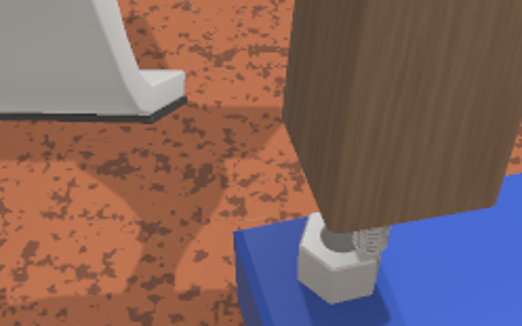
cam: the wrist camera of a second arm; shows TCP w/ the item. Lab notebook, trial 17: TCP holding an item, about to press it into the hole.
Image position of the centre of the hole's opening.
[342, 235]
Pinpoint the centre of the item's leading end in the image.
[369, 241]
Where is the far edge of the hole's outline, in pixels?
[344, 220]
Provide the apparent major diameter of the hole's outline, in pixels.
41
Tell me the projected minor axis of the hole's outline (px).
31
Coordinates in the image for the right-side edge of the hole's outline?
[362, 237]
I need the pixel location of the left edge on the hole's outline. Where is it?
[321, 233]
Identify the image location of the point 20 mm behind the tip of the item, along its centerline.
[387, 154]
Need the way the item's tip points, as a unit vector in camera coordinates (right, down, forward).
[-0.12, 0.64, 0.76]
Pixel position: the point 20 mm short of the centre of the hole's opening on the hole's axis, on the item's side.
[349, 148]
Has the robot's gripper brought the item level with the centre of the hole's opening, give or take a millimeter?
yes
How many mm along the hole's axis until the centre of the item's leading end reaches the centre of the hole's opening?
0.3 mm
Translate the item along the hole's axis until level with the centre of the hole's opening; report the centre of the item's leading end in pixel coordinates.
[369, 242]
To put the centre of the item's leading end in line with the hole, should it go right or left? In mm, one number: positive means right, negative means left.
-4.6
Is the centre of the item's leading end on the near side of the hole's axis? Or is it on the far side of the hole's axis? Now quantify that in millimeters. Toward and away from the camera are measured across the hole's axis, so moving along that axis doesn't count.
0.9 mm to the near side
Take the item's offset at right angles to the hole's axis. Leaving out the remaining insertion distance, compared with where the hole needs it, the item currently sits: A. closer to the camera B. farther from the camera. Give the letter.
A
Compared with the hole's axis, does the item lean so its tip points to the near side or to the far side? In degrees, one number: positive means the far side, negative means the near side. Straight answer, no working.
0
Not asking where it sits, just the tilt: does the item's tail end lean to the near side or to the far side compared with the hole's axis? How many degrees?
0°
